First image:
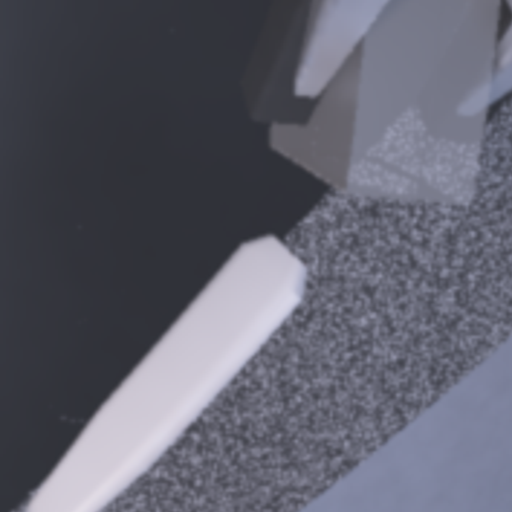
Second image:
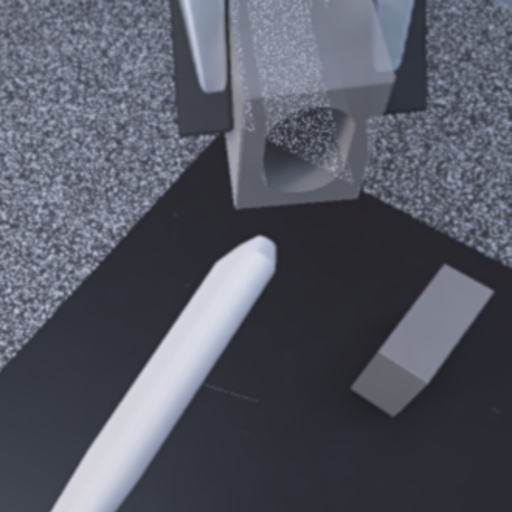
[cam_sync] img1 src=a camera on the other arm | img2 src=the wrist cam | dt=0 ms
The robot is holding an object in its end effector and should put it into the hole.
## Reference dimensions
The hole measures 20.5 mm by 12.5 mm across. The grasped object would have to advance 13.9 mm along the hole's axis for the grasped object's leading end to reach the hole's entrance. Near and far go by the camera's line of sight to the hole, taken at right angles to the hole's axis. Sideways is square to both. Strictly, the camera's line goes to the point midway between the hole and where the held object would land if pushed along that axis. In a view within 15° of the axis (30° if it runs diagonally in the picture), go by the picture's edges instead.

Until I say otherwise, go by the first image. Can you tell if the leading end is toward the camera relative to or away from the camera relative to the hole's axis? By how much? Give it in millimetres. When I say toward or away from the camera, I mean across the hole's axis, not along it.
Away, 0.1 mm
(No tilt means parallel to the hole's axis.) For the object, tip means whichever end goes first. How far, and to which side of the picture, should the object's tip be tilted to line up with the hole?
31° to the left
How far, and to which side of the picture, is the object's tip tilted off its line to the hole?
31° to the right
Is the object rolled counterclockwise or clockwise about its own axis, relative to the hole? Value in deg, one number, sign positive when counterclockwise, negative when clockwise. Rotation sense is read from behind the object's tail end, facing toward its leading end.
-29
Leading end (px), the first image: [289, 251]
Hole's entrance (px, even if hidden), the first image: [364, 173]
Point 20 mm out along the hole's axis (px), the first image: [343, 301]
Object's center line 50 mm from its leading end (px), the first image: [84, 481]
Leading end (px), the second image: [257, 247]
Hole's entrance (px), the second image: [305, 153]
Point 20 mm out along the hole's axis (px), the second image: [327, 263]
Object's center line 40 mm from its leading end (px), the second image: [112, 464]
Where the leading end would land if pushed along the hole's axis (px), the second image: [246, 175]
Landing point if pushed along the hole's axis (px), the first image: [301, 161]
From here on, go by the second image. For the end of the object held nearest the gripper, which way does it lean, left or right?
left
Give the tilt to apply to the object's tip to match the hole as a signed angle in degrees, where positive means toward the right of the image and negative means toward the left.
-34°
